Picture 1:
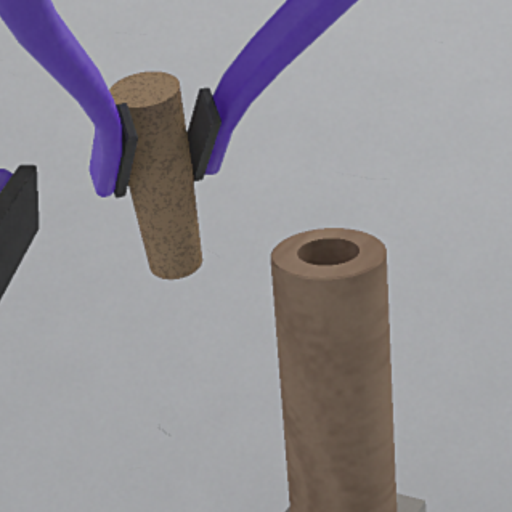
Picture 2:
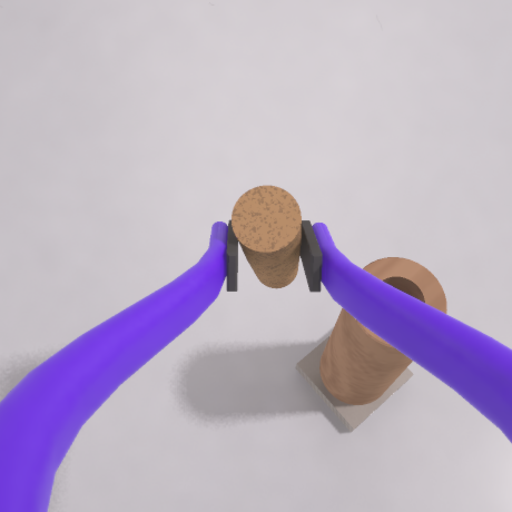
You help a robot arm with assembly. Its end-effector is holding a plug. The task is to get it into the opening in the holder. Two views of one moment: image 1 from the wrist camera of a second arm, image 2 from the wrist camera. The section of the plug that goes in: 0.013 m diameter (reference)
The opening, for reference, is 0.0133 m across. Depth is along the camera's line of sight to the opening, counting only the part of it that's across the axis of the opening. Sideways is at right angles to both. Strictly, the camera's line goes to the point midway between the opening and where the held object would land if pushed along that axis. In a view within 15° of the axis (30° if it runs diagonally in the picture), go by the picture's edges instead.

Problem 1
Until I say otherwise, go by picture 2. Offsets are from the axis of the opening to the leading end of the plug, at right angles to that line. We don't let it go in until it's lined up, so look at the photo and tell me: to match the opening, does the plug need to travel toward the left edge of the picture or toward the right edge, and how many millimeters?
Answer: Toward the right edge, 31.8 mm

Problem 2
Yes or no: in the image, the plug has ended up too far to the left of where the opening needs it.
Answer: Yes

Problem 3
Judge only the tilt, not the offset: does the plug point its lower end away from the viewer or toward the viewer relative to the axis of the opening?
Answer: Away

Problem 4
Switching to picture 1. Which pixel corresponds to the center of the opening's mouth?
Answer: (328, 251)

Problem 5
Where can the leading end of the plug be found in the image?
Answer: (176, 263)

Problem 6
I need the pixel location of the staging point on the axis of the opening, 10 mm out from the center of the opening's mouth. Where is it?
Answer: (325, 208)

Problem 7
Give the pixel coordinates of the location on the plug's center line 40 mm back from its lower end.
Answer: (145, 97)

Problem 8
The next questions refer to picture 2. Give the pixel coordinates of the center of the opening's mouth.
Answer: (398, 300)

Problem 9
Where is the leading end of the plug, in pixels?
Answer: (276, 267)

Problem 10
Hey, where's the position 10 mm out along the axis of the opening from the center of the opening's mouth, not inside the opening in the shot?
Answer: (407, 286)

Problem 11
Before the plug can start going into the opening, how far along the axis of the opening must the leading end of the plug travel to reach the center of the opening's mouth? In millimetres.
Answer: 1.2 mm

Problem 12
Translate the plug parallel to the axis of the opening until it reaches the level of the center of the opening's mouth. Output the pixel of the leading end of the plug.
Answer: (276, 268)

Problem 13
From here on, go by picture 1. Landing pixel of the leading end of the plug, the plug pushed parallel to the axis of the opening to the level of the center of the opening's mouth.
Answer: (176, 268)

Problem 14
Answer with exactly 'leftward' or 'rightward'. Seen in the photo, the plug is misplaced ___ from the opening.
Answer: leftward

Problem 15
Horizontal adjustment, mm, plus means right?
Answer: 32.0 mm
